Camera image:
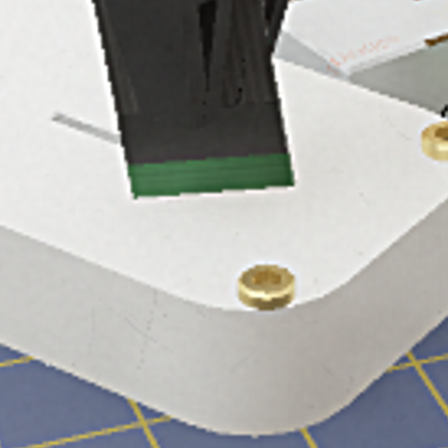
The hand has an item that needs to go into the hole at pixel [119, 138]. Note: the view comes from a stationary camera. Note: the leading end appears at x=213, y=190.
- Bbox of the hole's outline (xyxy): [49, 110, 191, 167]
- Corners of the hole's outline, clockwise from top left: x=49, y=117, x=59, y=110, x=191, y=159, x=181, y=167
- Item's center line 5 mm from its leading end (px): x=205, y=149
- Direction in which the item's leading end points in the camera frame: [0.15, 0.89, 0.42]
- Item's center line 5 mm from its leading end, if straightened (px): x=212, y=151

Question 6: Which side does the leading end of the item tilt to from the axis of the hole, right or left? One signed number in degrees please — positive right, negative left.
8.4

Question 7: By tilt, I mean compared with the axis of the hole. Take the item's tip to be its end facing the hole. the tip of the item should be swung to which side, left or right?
left

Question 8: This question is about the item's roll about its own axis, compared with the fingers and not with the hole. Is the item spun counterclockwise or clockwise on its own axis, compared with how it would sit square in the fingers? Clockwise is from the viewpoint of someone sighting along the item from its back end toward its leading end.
Counterclockwise

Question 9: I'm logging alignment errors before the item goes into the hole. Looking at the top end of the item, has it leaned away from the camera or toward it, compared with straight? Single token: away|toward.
away

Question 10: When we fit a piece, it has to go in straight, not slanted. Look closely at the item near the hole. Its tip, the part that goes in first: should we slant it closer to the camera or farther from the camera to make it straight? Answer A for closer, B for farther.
B

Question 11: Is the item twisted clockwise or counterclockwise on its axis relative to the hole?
Counterclockwise

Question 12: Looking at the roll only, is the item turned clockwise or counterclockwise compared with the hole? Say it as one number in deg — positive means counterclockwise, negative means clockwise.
26.2

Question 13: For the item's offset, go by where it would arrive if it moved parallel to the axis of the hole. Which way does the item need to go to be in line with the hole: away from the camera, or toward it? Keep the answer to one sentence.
It needs to go away from the camera.

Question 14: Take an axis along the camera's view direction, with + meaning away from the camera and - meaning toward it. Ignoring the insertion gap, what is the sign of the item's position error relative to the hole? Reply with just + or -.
-
